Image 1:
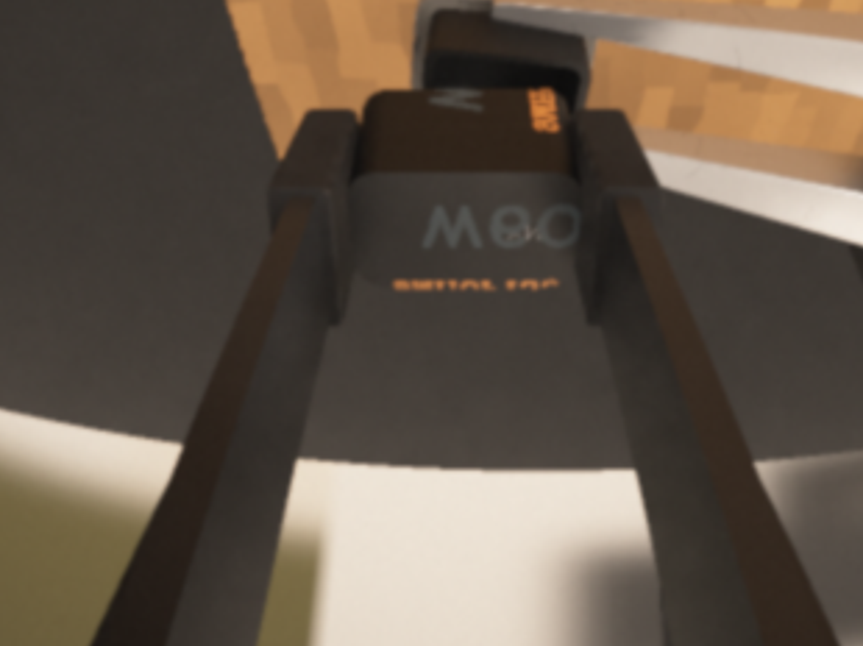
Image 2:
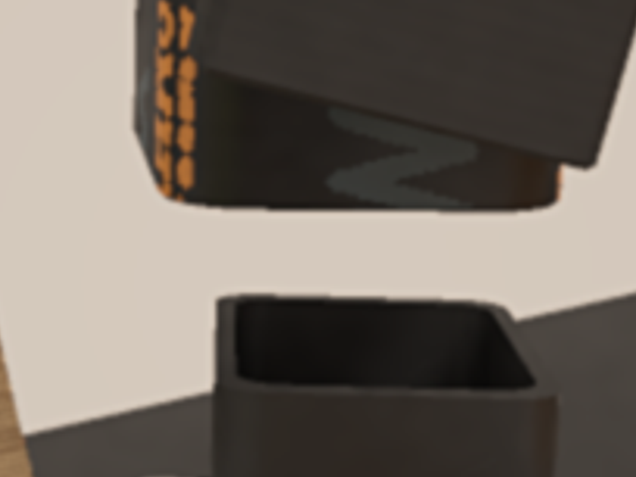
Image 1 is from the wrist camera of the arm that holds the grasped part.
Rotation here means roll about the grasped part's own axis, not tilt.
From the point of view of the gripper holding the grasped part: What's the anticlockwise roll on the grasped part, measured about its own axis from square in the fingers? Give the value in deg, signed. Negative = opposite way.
0
